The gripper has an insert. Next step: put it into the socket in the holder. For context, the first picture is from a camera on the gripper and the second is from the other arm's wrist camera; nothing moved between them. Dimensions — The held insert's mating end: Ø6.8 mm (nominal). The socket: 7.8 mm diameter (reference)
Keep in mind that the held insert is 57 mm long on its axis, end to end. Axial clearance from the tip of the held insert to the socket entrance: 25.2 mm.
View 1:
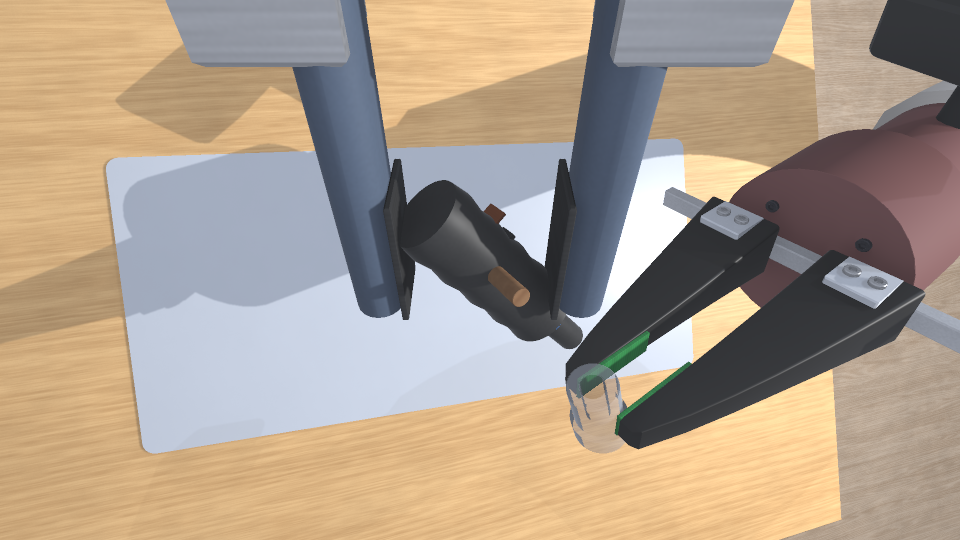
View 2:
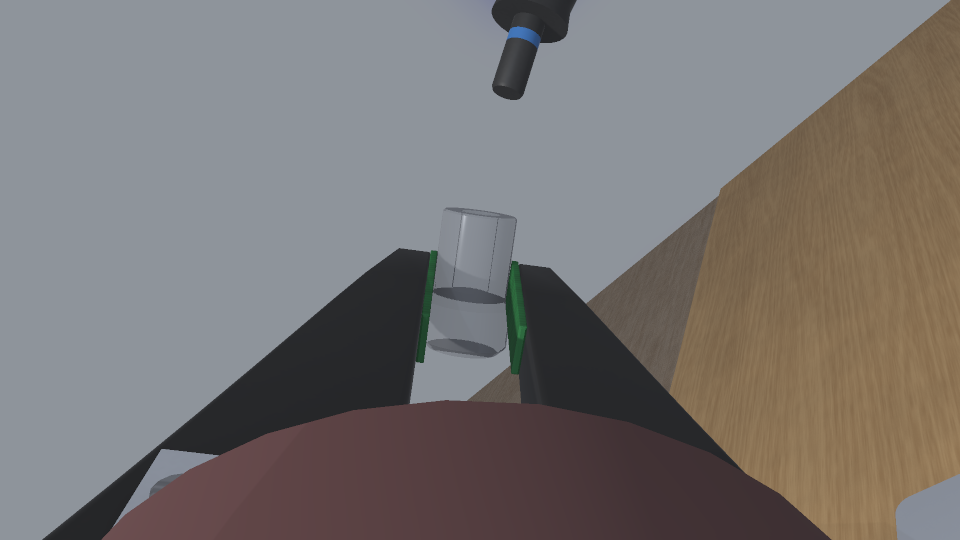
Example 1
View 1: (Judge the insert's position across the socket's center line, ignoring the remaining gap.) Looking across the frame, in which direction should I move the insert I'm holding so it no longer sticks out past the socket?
To the right.
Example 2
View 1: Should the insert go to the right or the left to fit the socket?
It should go to the right.
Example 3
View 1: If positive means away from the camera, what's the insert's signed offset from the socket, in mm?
+1.0 mm
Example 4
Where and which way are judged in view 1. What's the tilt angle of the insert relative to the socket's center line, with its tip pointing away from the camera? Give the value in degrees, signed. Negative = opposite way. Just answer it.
1
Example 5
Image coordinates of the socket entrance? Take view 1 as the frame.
(592, 386)
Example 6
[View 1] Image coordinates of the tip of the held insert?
(572, 338)
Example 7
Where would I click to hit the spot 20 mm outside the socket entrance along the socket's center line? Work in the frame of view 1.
(584, 350)
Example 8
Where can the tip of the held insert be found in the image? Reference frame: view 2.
(506, 92)
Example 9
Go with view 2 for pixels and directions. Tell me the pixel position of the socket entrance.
(480, 212)
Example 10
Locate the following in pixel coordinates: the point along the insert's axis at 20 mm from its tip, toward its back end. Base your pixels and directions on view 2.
(533, 7)
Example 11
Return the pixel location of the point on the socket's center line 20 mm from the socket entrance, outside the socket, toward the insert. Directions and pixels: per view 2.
(493, 116)
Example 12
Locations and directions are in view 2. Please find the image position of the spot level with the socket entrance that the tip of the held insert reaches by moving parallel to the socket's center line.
(489, 213)
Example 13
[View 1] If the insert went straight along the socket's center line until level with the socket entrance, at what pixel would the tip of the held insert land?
(583, 384)
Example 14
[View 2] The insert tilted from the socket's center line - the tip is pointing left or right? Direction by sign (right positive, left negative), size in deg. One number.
-9
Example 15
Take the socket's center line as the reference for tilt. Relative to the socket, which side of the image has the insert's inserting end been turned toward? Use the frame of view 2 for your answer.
Left
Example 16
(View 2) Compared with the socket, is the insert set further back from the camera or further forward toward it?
Further back
